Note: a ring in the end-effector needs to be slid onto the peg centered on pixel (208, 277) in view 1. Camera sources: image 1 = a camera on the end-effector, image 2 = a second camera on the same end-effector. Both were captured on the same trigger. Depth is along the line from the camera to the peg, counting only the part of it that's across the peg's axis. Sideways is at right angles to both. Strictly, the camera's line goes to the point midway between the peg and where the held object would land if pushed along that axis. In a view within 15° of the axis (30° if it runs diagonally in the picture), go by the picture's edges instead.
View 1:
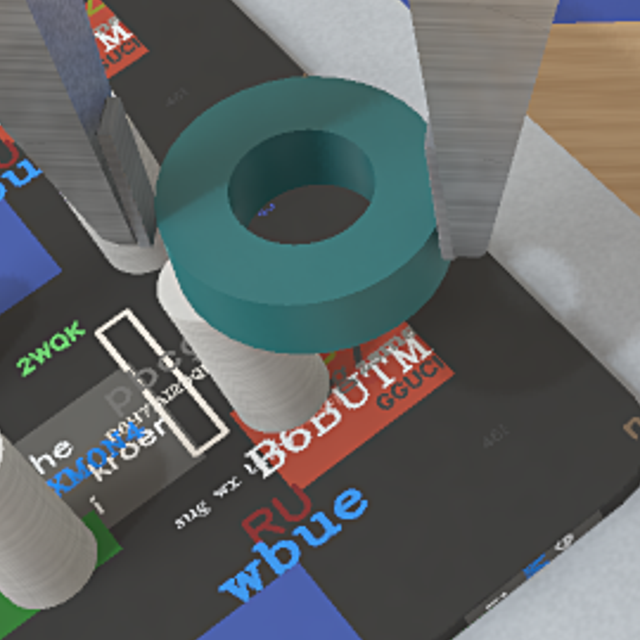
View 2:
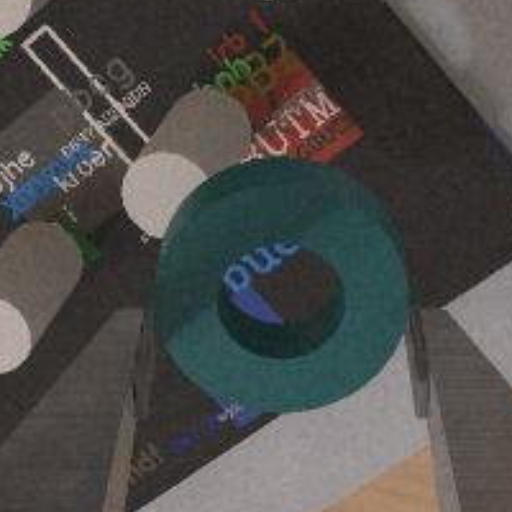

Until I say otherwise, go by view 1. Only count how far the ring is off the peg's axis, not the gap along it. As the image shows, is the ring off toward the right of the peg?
Yes
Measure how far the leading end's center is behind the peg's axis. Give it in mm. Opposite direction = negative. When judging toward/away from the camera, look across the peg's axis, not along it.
-11
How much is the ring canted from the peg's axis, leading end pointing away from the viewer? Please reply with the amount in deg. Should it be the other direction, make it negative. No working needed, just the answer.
+5
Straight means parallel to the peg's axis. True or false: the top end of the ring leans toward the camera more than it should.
True
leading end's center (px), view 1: [315, 239]
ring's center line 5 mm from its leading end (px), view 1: [306, 206]
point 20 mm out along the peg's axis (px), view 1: [124, 146]
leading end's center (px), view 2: [281, 268]
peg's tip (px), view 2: [167, 196]
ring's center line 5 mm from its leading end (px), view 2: [281, 290]
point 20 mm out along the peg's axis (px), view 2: [118, 276]
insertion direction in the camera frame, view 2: [0.18, -0.40, 0.90]
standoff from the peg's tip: 9 mm
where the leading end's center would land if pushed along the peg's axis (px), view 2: [295, 234]
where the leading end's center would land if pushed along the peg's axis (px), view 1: [345, 294]
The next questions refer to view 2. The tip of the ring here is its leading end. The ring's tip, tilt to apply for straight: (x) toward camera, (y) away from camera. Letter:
x
